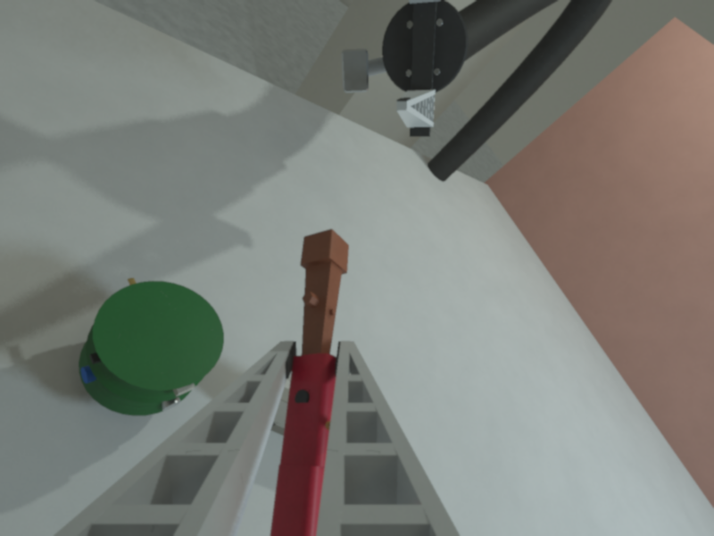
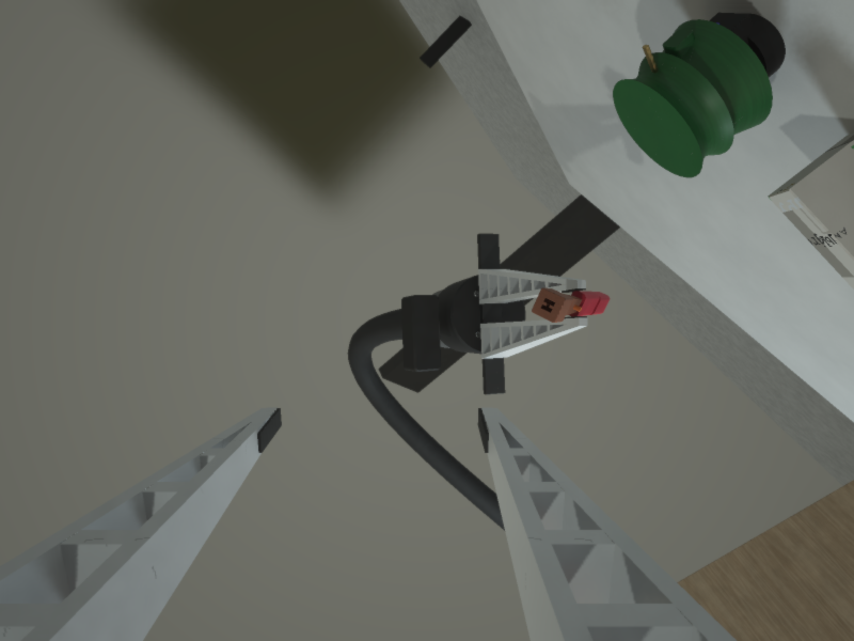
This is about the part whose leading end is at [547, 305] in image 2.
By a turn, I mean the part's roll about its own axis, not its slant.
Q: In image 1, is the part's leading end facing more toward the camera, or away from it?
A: Away

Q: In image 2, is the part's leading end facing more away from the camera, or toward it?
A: Toward

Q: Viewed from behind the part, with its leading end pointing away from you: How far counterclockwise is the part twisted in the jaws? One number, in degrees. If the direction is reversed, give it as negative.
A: 29
